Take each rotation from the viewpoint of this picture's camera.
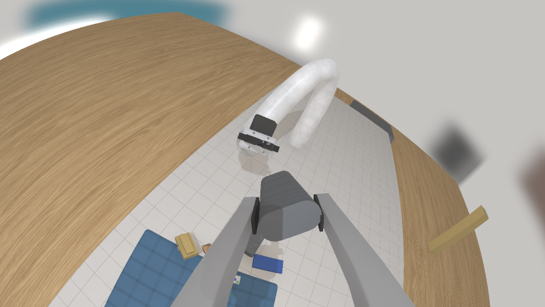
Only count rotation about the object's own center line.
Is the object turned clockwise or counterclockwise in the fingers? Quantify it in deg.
counterclockwise, 16°
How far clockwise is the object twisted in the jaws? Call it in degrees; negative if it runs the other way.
-16
